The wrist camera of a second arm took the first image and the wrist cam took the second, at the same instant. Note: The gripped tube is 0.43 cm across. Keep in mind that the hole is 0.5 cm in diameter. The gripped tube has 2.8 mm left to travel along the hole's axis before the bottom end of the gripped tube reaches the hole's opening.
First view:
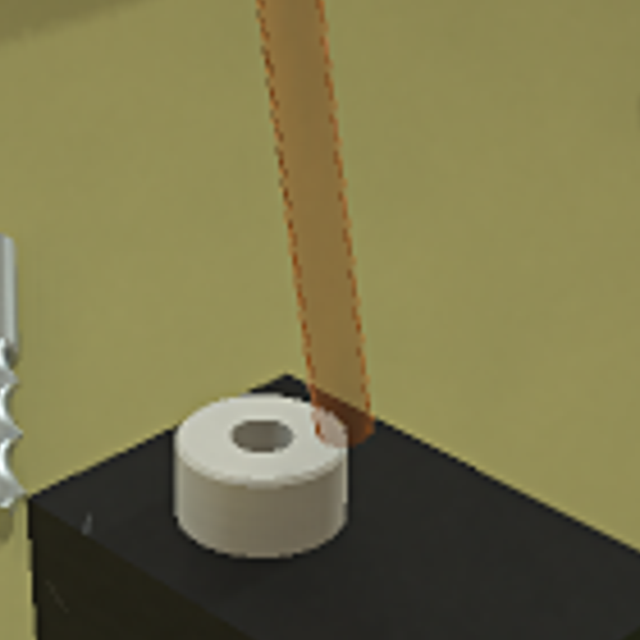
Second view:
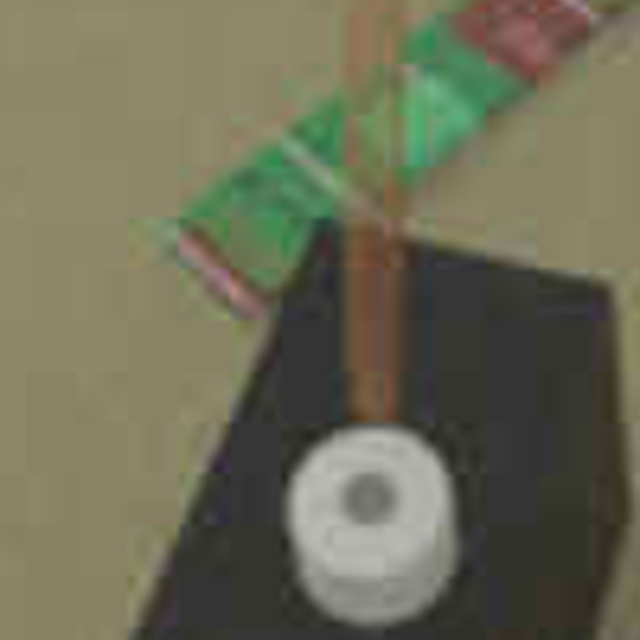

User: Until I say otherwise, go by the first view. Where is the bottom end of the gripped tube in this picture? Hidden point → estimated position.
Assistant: [344, 430]
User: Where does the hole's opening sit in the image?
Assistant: [262, 435]
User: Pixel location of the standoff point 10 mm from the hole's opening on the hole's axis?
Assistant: [263, 319]
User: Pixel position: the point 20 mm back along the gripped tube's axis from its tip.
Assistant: [313, 187]
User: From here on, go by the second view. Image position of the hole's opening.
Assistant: [369, 497]
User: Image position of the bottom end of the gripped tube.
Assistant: [376, 398]
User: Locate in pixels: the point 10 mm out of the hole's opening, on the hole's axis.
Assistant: [356, 421]
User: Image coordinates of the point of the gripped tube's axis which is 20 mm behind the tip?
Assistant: [375, 262]
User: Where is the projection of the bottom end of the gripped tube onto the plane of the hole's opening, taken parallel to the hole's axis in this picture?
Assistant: [379, 418]
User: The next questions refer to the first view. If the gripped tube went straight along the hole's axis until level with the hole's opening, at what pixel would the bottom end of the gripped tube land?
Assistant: [343, 463]
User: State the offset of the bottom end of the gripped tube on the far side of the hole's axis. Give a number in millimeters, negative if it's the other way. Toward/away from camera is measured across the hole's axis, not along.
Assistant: -4
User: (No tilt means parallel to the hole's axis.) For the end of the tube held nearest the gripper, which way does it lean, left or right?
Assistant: left
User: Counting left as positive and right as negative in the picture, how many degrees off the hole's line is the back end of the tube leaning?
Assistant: 8°
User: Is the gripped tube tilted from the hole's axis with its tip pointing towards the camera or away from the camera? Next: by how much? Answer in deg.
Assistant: 3° away
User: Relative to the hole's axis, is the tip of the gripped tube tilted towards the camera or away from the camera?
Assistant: away
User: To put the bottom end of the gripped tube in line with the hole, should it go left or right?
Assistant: left
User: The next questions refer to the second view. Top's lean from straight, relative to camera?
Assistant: 7° toward the camera.
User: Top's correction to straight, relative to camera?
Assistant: 7° away from the camera.
